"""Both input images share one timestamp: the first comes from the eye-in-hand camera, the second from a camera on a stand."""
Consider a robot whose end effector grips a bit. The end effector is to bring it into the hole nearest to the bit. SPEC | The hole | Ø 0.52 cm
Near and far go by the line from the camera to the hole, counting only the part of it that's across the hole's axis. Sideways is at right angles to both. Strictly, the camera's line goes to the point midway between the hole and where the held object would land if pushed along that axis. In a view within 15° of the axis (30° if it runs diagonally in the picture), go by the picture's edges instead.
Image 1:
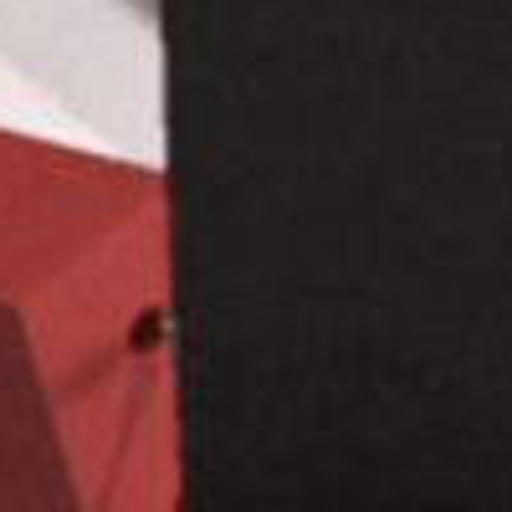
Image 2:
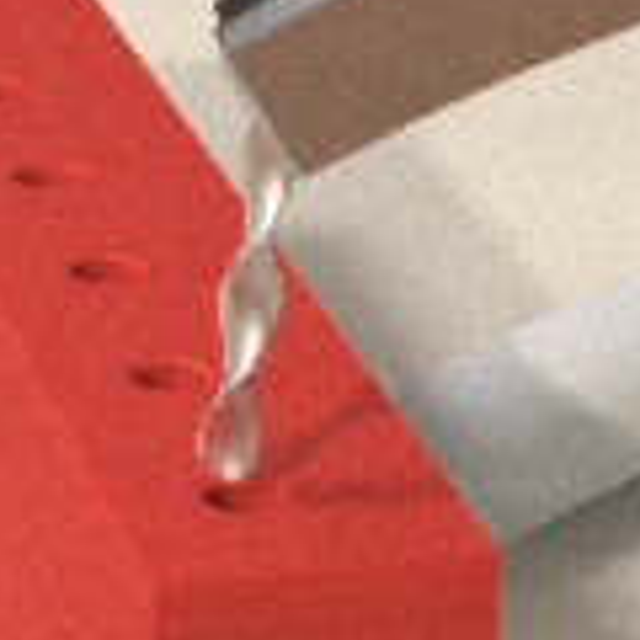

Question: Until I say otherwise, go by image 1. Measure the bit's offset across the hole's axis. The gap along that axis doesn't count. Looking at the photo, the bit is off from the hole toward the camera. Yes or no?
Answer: No
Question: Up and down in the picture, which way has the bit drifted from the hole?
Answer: Up
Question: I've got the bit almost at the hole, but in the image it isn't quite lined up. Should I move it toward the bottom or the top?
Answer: bottom
